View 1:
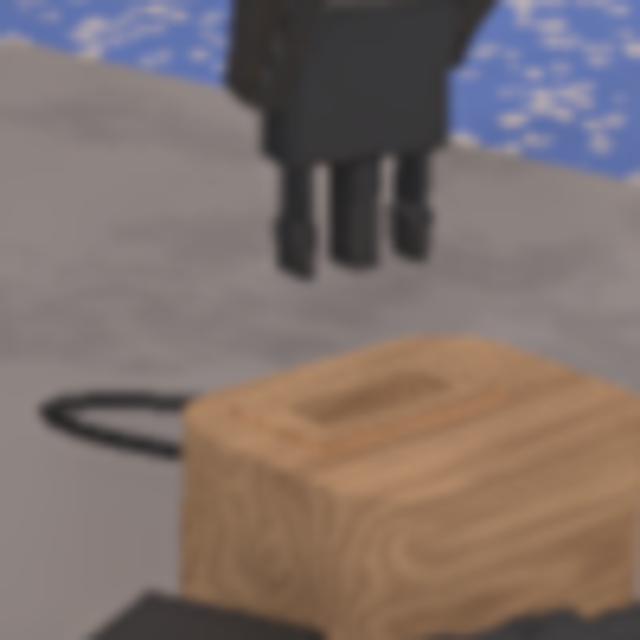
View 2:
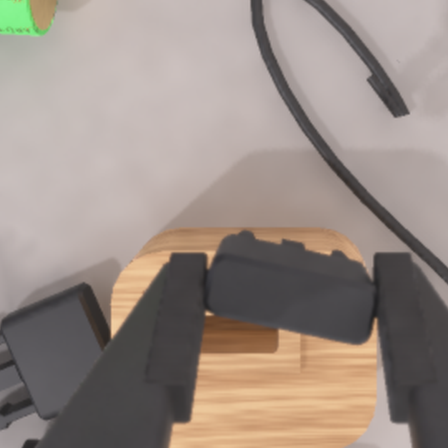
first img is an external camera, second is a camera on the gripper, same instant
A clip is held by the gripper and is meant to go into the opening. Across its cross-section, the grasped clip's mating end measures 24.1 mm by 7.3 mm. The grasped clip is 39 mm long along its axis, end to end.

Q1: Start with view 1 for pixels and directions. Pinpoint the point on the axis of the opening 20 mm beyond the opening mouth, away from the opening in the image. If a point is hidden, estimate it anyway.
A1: (377, 259)
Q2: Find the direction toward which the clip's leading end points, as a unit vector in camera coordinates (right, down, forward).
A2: [-0.01, 0.95, 0.31]
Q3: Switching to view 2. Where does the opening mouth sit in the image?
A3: (221, 334)
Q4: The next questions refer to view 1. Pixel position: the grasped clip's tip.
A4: (352, 265)
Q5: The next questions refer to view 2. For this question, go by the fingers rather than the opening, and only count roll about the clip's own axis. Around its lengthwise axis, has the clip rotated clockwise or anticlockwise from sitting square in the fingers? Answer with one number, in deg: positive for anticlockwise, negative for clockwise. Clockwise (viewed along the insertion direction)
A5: -12
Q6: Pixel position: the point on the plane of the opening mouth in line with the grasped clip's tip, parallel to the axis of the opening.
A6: (289, 246)
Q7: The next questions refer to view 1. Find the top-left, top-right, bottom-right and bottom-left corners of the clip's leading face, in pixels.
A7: (275, 269), (402, 250), (429, 262), (301, 282)
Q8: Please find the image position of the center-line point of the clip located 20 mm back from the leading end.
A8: (355, 130)
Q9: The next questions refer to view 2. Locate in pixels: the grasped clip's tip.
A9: (289, 257)
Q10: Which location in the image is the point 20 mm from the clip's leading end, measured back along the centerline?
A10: (290, 276)
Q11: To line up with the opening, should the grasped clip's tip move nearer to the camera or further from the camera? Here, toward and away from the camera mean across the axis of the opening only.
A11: further
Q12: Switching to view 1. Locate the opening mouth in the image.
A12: (370, 397)
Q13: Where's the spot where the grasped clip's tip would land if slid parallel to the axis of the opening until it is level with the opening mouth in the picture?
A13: (349, 336)
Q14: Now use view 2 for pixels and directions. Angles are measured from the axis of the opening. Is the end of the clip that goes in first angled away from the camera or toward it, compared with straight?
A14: away
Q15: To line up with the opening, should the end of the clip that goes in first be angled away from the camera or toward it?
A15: toward
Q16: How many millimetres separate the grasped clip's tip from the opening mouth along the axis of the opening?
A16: 11 mm
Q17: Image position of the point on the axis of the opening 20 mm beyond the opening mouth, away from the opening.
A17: (212, 366)
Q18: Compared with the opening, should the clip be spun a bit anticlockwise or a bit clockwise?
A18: anticlockwise
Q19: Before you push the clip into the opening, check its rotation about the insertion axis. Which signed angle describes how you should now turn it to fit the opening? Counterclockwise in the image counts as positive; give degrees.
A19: +12°
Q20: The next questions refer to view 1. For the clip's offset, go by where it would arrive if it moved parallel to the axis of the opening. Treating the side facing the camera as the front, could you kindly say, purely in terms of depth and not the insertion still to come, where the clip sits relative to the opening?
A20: Behind it
